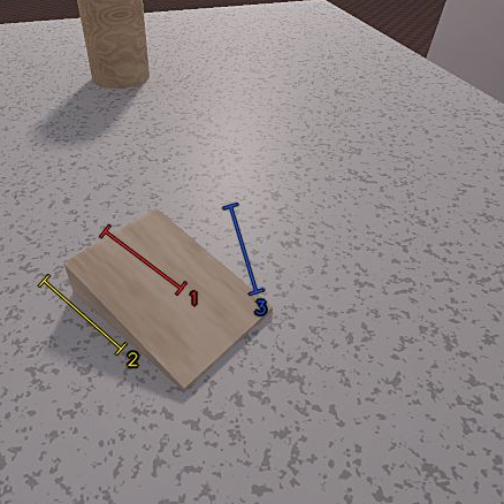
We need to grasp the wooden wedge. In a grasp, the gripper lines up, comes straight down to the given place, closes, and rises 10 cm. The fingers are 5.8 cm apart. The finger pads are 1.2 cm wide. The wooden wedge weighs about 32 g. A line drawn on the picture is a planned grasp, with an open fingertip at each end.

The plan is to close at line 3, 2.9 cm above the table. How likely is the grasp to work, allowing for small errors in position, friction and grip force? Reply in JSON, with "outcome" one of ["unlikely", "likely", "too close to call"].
{"outcome": "unlikely"}
